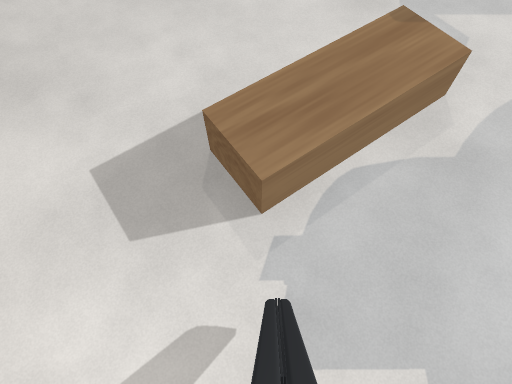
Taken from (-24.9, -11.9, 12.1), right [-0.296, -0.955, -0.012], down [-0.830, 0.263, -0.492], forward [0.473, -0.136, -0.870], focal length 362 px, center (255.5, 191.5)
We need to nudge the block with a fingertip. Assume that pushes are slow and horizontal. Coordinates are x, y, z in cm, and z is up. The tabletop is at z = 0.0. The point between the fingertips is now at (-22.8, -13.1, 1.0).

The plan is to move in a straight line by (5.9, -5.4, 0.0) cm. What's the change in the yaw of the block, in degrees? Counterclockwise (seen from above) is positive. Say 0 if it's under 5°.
0
